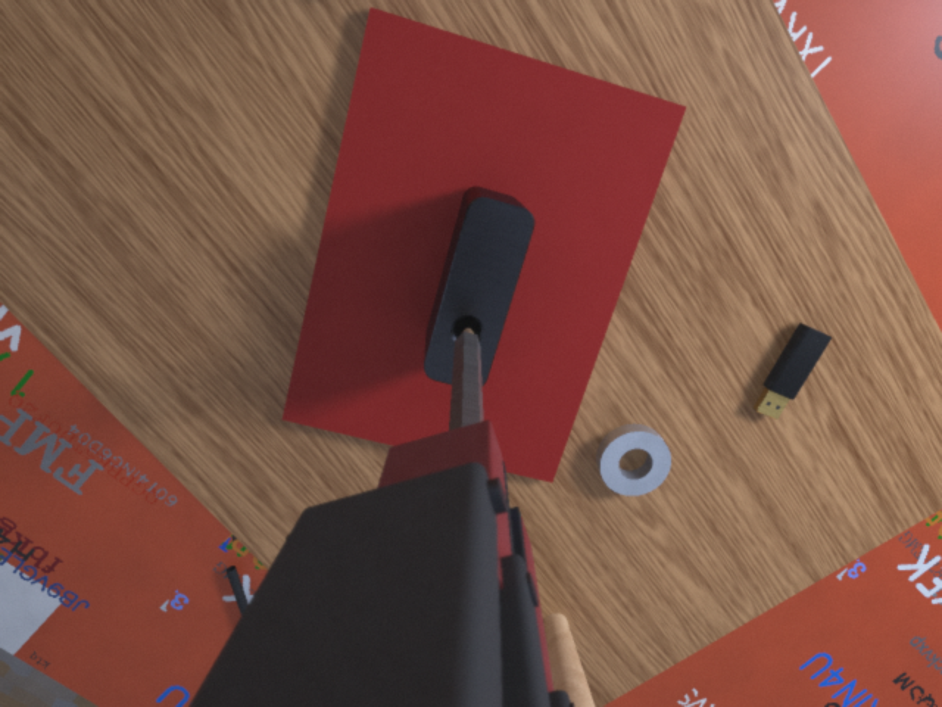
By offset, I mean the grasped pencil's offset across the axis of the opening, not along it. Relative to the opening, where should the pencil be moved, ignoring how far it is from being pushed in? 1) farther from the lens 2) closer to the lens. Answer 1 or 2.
1
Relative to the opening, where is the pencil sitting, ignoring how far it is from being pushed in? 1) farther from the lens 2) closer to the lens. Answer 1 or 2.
2
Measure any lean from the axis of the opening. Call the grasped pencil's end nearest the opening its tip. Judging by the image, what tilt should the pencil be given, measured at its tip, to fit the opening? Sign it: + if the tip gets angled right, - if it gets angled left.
-3°
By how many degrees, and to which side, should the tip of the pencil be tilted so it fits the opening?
3° to the left
